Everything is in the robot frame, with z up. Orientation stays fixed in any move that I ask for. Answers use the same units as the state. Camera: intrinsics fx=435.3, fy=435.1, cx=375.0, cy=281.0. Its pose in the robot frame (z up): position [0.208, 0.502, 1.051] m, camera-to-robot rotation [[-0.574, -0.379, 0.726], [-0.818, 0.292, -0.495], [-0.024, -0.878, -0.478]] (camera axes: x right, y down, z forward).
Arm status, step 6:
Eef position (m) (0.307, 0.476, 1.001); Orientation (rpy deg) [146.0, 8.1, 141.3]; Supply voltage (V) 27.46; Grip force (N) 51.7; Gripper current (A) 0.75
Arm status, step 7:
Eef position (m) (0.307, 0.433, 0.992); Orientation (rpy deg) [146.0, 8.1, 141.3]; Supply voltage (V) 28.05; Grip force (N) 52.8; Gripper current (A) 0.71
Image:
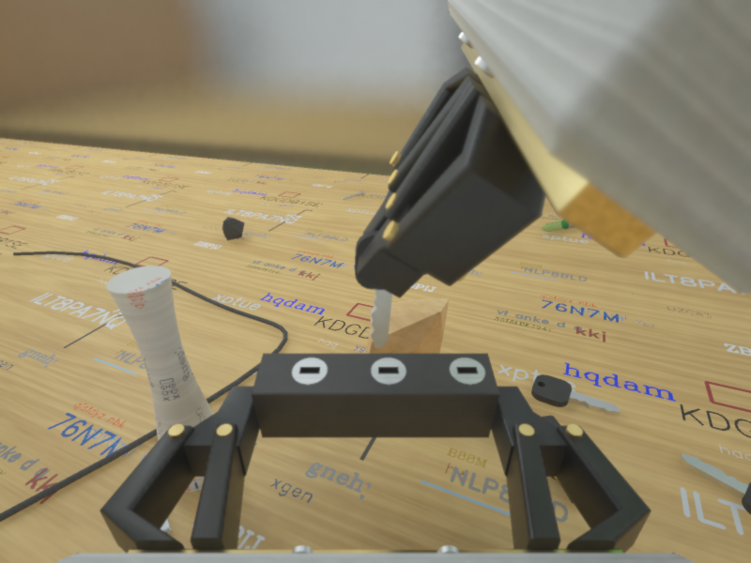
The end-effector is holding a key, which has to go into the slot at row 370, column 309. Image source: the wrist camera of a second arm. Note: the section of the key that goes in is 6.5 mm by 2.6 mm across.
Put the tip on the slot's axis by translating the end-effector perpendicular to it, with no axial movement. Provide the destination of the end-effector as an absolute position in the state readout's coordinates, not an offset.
(0.321, 0.453, 0.993)
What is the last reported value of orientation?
[146.0, 8.1, 141.3]
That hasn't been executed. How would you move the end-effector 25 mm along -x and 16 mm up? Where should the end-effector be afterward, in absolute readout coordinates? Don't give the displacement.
(0.282, 0.433, 1.008)
